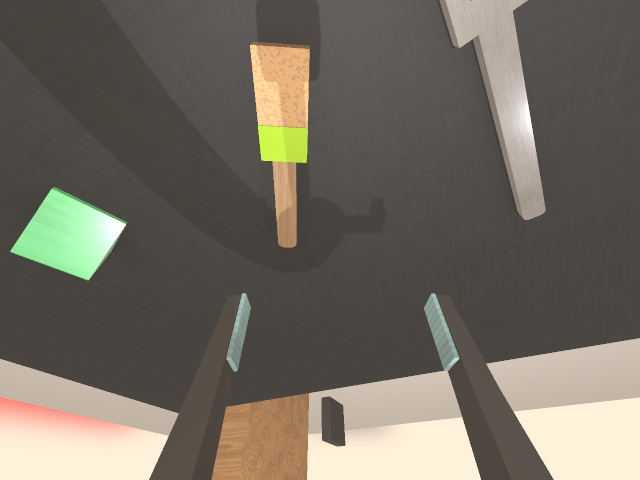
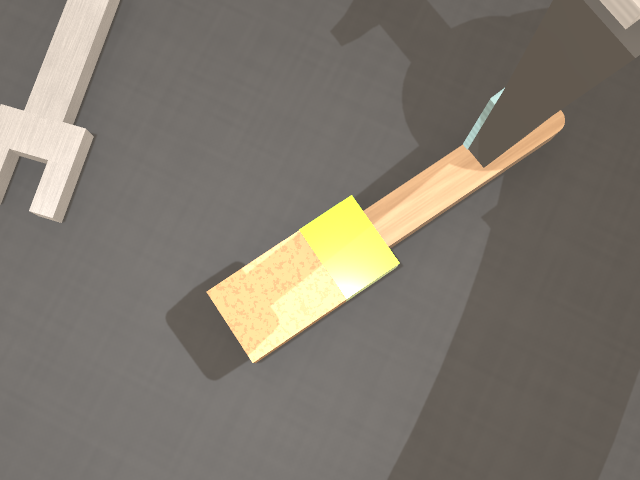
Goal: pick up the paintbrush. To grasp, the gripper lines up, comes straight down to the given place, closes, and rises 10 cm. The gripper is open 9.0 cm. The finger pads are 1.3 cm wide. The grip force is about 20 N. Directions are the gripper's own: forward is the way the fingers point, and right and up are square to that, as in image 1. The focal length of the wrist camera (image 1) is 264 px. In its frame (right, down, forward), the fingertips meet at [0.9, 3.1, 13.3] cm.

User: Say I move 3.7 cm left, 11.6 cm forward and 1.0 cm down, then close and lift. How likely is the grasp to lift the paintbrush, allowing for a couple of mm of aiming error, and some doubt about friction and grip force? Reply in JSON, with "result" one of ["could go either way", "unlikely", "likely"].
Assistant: {"result": "likely"}

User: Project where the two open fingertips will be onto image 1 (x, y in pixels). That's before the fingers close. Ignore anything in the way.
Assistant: [233, 190] and [339, 190]
